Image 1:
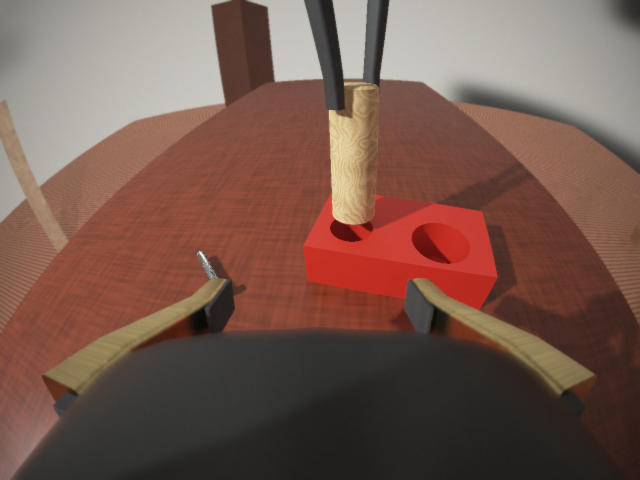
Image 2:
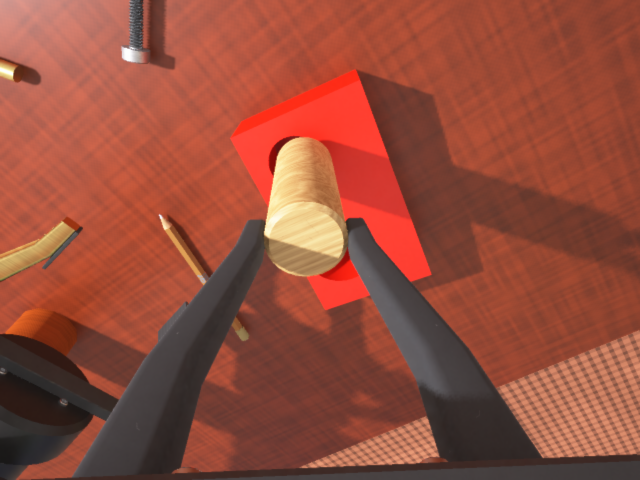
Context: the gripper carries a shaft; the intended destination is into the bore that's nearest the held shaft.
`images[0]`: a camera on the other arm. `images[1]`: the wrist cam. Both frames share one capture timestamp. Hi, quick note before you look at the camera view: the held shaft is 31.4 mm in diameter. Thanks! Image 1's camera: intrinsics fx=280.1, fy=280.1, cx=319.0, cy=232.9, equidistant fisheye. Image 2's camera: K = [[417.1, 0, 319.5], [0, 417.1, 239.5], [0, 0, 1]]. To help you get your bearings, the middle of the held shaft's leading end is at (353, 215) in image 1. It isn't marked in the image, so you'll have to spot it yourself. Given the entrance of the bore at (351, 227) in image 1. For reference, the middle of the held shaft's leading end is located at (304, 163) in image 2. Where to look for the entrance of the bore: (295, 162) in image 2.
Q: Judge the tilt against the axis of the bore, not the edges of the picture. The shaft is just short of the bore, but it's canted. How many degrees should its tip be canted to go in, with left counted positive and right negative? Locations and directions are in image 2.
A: -2.5°
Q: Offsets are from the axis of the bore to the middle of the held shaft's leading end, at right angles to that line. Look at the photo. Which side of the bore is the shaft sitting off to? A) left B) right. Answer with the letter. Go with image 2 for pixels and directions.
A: B
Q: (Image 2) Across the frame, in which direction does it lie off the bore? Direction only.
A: right
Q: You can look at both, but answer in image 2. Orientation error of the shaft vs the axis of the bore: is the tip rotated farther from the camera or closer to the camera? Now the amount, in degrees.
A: 2.9° farther
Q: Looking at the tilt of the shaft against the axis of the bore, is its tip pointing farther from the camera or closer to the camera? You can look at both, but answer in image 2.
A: Farther
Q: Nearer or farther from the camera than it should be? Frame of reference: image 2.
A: nearer
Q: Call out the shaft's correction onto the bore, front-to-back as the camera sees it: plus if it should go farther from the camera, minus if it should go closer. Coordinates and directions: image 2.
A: +3.1 mm
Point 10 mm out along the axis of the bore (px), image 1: (351, 216)
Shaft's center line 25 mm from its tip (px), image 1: (353, 184)
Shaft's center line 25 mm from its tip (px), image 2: (304, 178)
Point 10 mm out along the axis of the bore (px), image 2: (294, 169)
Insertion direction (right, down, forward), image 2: [0.01, -0.51, 0.86]
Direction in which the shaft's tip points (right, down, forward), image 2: [-0.04, -0.47, 0.88]
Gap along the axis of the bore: 7.6 mm
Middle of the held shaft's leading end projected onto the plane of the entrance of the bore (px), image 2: (304, 159)
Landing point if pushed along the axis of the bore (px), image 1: (353, 223)
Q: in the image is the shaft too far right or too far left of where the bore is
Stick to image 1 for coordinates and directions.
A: too far right
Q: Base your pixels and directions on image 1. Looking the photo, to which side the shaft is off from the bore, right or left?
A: Right
